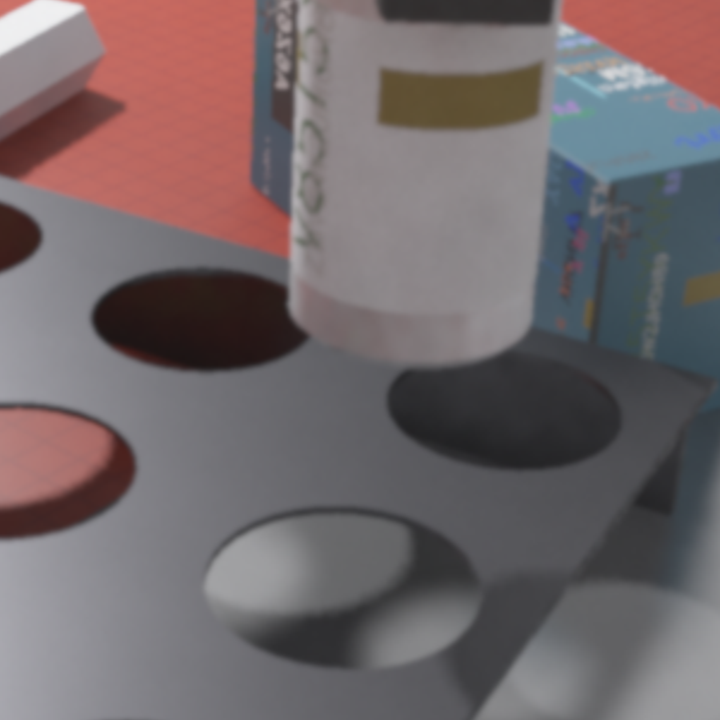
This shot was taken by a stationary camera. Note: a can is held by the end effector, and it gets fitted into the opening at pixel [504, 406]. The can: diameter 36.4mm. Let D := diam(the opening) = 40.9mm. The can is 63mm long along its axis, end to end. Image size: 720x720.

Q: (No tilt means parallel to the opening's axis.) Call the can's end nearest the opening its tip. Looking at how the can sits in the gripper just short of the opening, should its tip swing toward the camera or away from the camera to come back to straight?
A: Its tip should swing 3.0° away from the camera.

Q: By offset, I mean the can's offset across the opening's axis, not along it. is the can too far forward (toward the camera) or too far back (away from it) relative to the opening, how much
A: too far forward, 29 mm

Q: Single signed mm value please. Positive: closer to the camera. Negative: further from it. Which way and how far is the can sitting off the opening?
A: 29

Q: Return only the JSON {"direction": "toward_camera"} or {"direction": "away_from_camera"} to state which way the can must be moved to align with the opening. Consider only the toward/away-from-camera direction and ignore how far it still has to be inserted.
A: {"direction": "away_from_camera"}

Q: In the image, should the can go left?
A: No

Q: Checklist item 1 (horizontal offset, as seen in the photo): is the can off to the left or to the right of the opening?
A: Left
